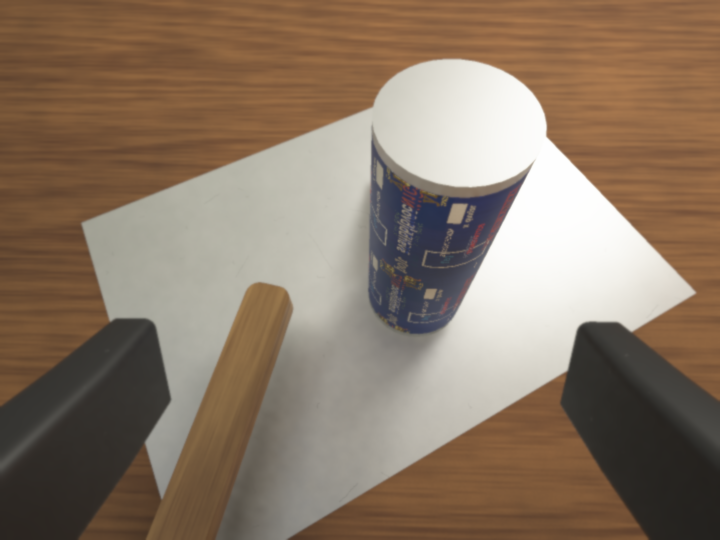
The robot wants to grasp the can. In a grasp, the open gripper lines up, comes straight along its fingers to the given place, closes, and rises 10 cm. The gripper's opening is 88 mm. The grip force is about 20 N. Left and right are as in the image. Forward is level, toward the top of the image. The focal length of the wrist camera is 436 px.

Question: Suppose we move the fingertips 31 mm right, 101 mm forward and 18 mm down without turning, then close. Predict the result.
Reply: It's held firmly, and lifts cleanly.

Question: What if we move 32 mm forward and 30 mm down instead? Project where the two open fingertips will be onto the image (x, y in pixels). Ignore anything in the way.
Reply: (223, 287) and (505, 289)

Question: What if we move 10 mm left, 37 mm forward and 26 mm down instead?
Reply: (190, 268) and (473, 269)

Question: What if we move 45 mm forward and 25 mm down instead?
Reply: (225, 245) and (504, 246)

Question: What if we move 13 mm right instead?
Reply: (224, 363) and (629, 367)

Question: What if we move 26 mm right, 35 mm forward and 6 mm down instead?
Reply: (297, 240) and (630, 242)

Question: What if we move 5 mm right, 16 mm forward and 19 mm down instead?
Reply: (224, 323) and (546, 325)
